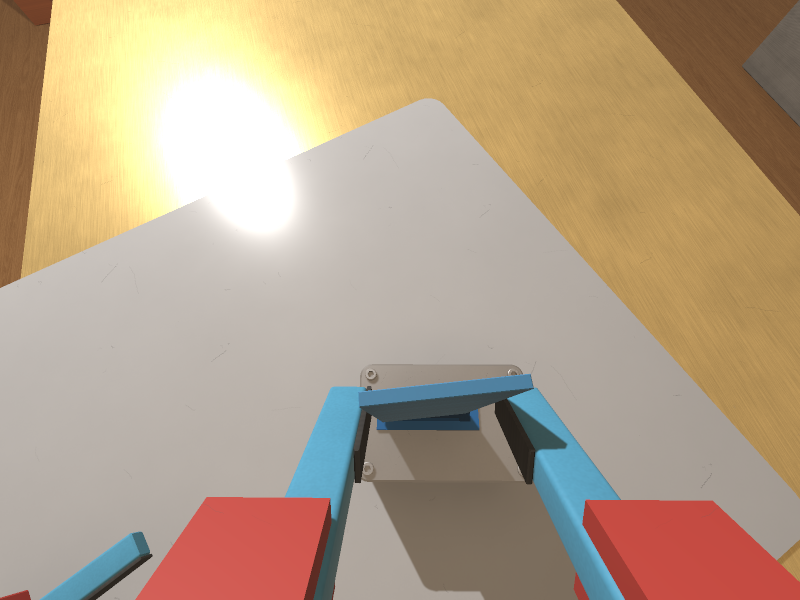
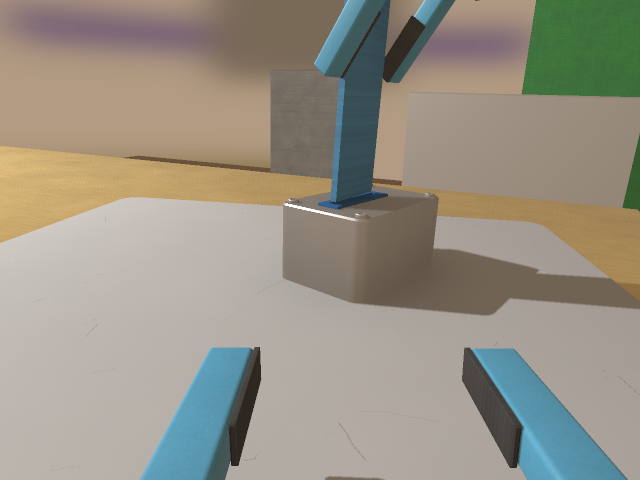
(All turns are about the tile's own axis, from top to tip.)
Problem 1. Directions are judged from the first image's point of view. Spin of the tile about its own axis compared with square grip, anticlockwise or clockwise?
Anticlockwise
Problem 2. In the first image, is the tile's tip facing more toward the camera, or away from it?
Away
